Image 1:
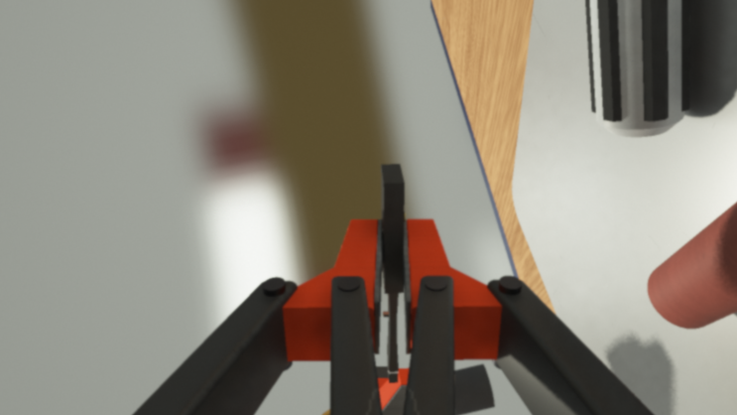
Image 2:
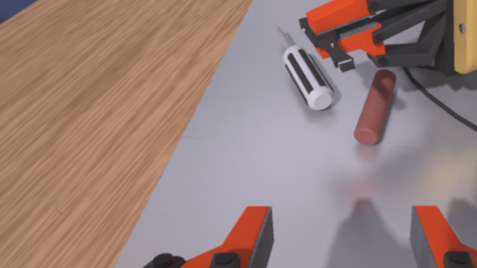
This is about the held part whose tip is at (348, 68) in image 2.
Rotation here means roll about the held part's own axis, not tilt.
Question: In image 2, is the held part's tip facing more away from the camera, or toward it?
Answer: Toward
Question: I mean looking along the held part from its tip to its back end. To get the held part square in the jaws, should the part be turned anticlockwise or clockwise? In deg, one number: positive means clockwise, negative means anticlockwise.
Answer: -4
